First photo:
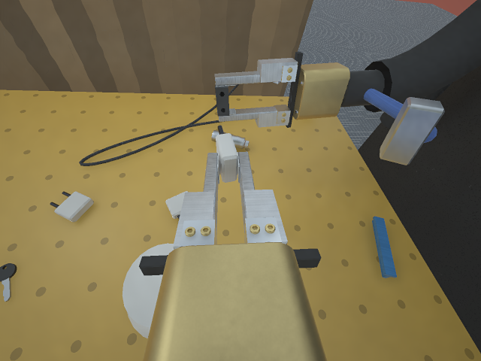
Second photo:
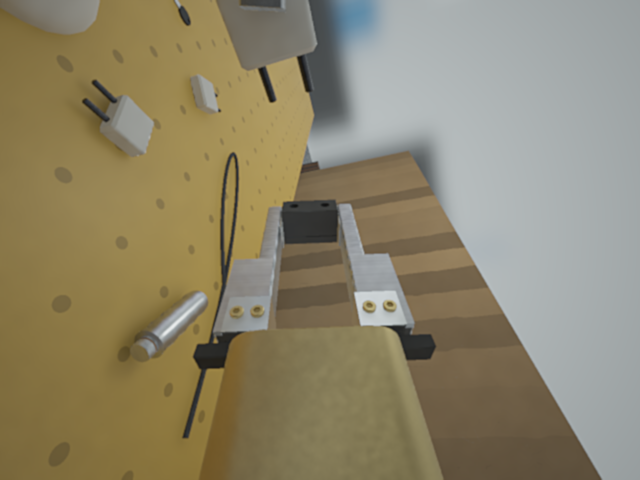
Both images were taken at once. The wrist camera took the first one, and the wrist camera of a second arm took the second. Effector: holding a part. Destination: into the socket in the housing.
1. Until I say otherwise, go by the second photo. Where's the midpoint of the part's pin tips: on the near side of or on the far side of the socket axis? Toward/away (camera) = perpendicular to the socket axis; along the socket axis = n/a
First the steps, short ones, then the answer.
The second photo: tip at [291, 96], socket at [309, 205]
The first photo: tip at [220, 134], socket at [222, 102]
Let g be the gap along the axis, d the offset away from the second photo's camera, and s the offset to the right in the second photo
s ≈ -7.0 mm
In the second photo it looks 54.6 mm out along the axis: 0.89 g + 0.46 d + 0.01 s = 54.6
In the first photo it looks -2.7 mm across the axis (right is positive): -1.0 d - 0.09 s = -2.7
Solving: g = 59.7 mm, d = 3.3 mm
So: Far side
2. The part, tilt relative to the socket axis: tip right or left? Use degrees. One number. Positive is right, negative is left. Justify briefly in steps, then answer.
Tip at [291, 96]
30 mm back along its center line: [270, 23]
If it were straight, that would be at [286, 20]
The difference has a component of 16.0 px left
At about 2.31 px/mm, that's 16.0 / 2.31 = 6.9 mm
Its rear end leans asin(6.9 / 30) = 13° that way, so its tip points right
So: 13
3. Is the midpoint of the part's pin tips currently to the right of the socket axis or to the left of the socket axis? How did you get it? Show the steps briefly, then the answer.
Tip at [291, 96], socket at [309, 205]
Gap along the axis ≈ 59.9 mm
Pushed straight in, it lands at [298, 203]
Its miss has a component of 11.4 px left
Scale that way ≈ 1.62 px/mm
Offset = 11.4 / 1.62 = 7.0 mm
So: Left
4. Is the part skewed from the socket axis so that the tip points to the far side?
Yes
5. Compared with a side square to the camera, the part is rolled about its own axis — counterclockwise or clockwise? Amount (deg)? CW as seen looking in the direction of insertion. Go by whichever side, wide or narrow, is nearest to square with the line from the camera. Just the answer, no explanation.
Clockwise, 7°
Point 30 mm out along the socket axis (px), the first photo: [222, 113]
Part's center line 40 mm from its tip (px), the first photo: [228, 166]
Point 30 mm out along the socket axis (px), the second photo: [307, 156]
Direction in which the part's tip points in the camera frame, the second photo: [0.25, 0.69, 0.68]
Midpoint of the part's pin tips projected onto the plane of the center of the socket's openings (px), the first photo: [220, 108]
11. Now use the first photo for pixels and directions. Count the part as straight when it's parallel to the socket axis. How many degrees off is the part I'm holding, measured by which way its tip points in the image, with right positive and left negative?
-11°
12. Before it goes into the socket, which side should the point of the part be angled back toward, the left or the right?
It should be angled back toward the right.
